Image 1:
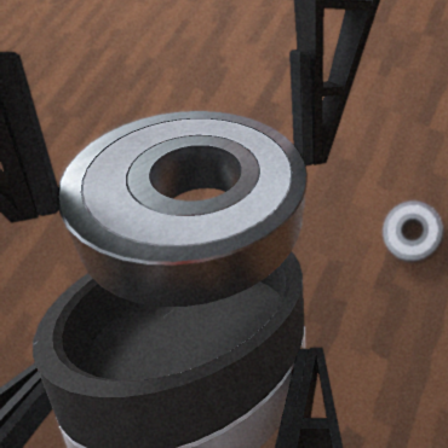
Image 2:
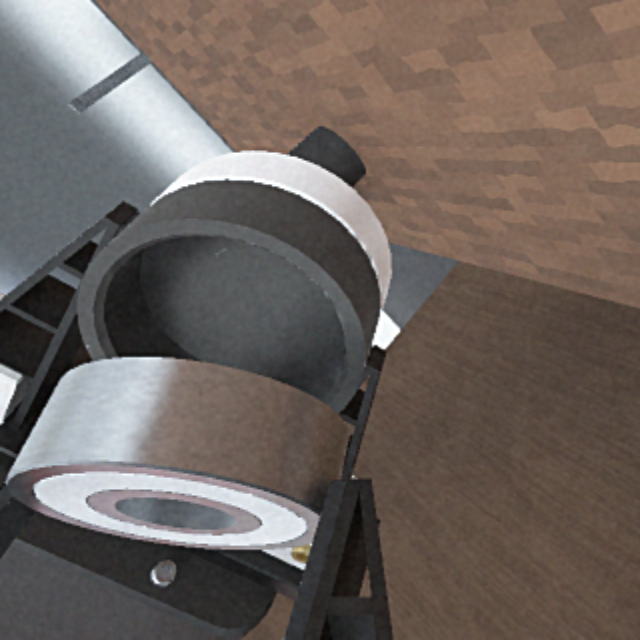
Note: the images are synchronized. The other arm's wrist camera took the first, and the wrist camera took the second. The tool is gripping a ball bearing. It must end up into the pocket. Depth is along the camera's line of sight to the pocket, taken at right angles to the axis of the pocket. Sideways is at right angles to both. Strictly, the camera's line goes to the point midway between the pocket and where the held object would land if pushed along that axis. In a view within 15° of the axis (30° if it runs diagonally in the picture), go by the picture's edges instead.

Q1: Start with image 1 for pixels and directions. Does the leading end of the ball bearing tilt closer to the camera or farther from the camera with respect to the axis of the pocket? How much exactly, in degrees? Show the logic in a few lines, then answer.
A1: If it were straight, the ball bearing would be seen about 63° from end-on
It's seen about 42° from end-on
Its tail end leans 63 - 42 = 21° closer to the camera, so its leading end points farther from the camera
So: 21° farther

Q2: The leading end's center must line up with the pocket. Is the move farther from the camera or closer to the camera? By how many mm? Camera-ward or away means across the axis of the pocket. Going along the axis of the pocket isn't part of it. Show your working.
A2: Image 1: leading end at (202, 214), pocket at (186, 289)
Image 2: leading end at (210, 420), pocket at (223, 341)
Let g be the gap along the axis, d the offset away from image 1's camera, and s the offset to the right in image 1
s ≈ 4.8 mm
In image 1 it looks 12.7 mm out along the axis: 0.81 g + 0.59 d - 0.02 s = 12.7
In image 2 it looks 9.5 mm out along the axis: 0.74 g - 0.6 d - 0.32 s = 9.5
Solving: g = 15.4 mm, d = 0.6 mm
So: 0.6 mm closer

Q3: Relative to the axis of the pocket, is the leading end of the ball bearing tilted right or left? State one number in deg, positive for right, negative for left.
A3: 0

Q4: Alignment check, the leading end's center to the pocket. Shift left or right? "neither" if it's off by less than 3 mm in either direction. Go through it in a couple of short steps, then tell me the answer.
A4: Leading end at (202, 214), pocket at (186, 289)
Gap along the axis ≈ 15.5 mm
Pushed straight in, it lands at (211, 280)
Its miss has a component of 27.2 px right
Scale that way ≈ 5.66 px/mm
Offset = 27.2 / 5.66 = 4.8 mm
So: Left

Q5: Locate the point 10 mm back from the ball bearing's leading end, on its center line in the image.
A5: (198, 177)

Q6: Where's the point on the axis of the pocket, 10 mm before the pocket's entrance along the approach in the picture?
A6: (178, 246)

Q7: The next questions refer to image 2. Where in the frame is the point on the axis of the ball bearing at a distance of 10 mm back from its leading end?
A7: (181, 501)

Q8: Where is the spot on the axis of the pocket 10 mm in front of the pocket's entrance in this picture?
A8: (194, 389)

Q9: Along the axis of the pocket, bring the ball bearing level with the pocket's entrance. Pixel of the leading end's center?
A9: (253, 341)
